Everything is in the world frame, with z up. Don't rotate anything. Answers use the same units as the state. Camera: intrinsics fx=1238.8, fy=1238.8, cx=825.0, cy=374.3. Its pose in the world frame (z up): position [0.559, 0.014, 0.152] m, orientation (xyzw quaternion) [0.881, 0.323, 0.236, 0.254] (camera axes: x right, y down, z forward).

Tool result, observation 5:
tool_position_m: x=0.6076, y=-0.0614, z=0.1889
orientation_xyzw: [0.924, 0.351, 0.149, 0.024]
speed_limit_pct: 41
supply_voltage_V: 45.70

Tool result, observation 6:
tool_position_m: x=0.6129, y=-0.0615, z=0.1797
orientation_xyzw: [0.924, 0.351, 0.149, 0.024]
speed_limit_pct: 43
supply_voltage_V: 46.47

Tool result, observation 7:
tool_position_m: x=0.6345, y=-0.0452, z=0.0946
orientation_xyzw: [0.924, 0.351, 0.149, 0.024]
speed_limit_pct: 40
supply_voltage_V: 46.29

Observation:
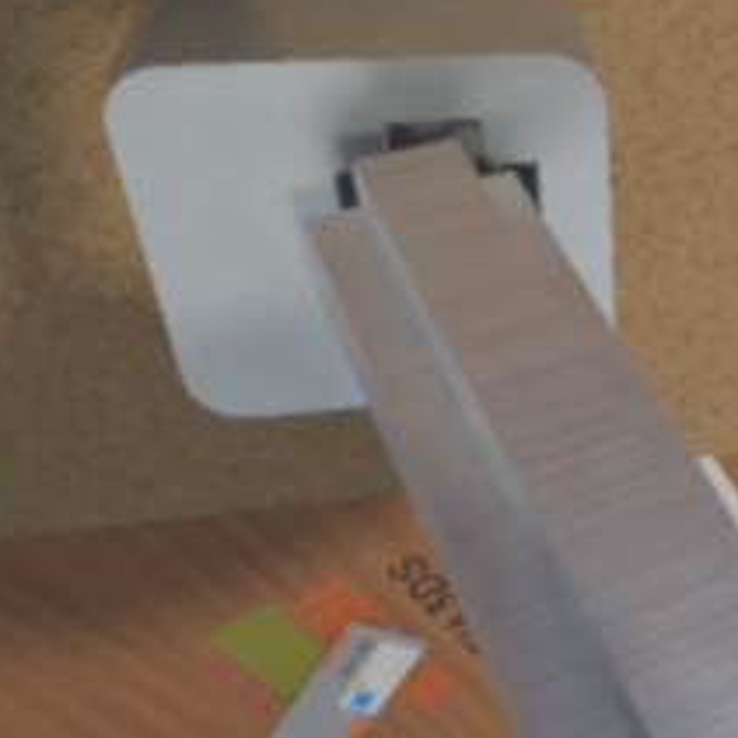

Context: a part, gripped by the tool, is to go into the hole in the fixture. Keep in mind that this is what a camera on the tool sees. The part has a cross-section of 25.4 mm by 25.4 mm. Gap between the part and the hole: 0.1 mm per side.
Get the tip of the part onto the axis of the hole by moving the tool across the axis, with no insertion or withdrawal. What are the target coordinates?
x=0.6394, y=-0.0458, z=0.0946
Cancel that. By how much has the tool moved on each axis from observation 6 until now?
x=0.0216, y=0.0163, z=-0.0851
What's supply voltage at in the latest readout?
46.29 V
